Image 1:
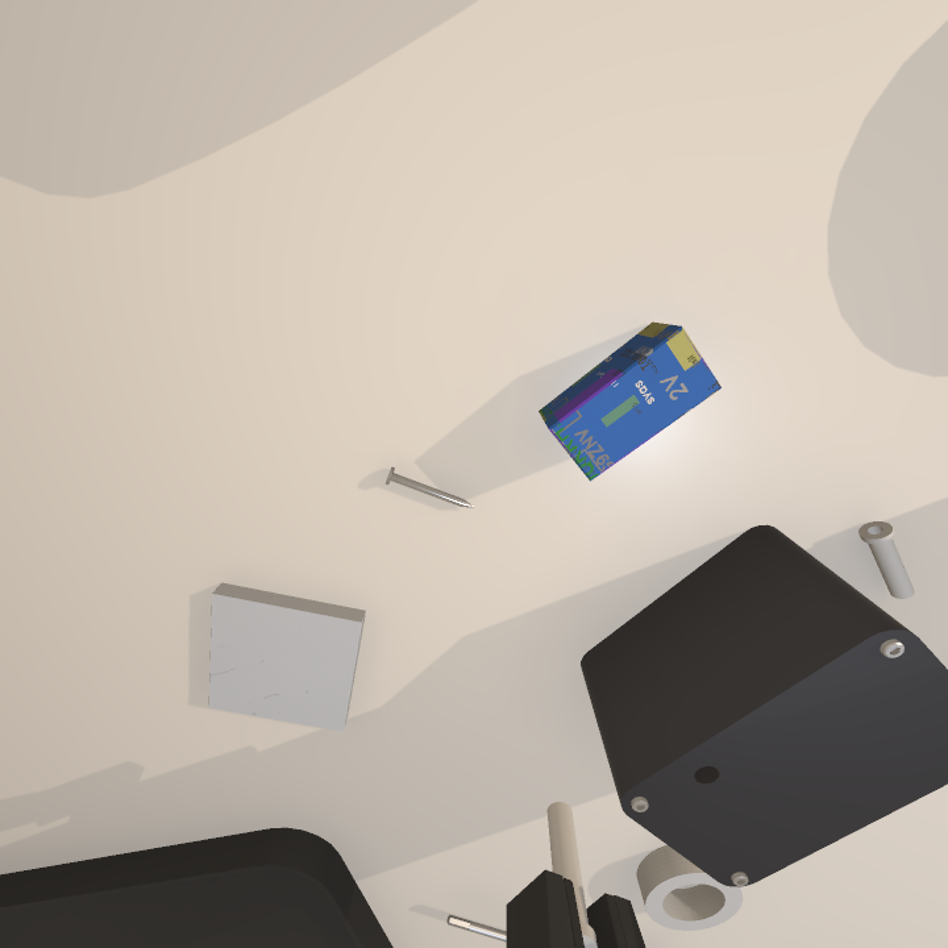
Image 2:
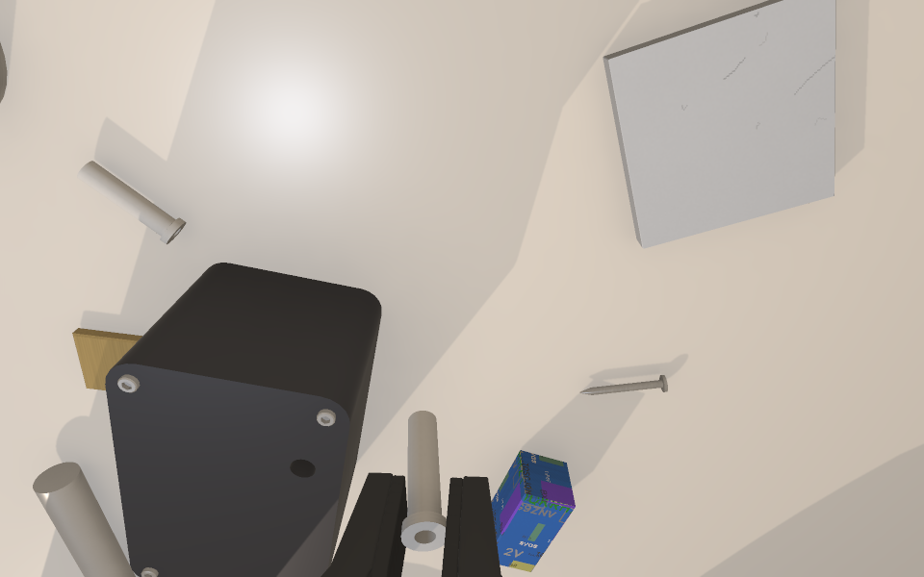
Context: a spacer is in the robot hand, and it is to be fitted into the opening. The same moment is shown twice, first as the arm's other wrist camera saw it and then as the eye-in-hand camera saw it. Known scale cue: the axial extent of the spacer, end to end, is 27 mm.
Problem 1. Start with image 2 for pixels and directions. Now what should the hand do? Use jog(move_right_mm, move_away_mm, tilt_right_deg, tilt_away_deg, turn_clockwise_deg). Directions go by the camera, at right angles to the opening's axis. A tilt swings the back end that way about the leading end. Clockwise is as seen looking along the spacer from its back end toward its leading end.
jog(-23.4, 30.0, -6, -1, 0)
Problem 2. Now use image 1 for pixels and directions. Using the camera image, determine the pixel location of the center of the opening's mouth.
(706, 775)
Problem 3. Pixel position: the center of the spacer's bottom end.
(559, 811)
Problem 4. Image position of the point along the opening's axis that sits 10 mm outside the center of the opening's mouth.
(726, 816)
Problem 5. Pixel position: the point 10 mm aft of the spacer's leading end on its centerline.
(564, 854)
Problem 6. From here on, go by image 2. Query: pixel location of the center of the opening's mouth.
(302, 468)
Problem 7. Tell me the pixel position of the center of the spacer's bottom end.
(422, 421)
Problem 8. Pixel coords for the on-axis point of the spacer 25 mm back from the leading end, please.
(424, 527)
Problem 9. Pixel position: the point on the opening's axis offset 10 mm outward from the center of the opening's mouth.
(290, 502)
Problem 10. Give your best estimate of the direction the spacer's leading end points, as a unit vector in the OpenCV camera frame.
[-0.08, -0.52, 0.85]
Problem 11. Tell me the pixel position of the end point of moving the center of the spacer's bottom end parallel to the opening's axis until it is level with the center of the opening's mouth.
(425, 398)
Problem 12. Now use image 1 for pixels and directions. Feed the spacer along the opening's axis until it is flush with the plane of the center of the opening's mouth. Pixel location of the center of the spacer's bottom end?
(554, 782)
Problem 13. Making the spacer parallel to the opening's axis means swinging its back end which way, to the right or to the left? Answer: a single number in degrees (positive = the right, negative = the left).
1.9
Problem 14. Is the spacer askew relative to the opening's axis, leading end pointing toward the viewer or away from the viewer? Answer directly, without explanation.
away
